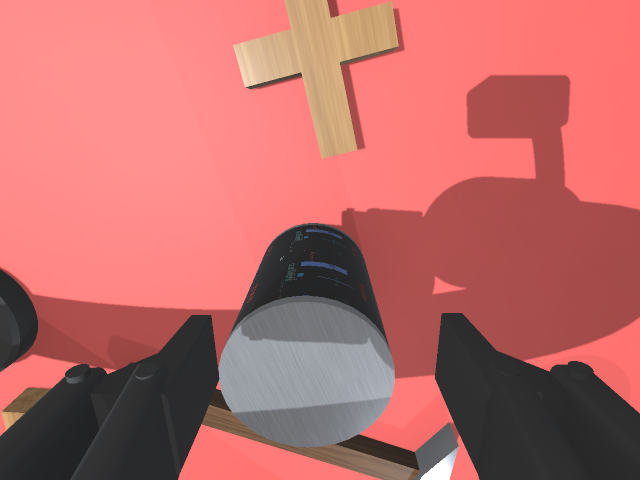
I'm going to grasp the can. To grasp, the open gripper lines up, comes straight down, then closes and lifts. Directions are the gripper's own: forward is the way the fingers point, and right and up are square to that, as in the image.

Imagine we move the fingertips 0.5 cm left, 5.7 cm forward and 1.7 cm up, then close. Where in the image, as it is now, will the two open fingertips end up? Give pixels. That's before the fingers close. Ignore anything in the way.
(237, 235) and (391, 233)

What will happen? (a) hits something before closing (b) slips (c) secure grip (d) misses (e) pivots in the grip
d

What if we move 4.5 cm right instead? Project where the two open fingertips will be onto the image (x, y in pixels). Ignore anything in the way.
(362, 347) and (587, 346)

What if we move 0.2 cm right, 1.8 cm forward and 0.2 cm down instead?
(237, 322) and (429, 320)

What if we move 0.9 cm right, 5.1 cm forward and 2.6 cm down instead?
(271, 328) and (418, 327)
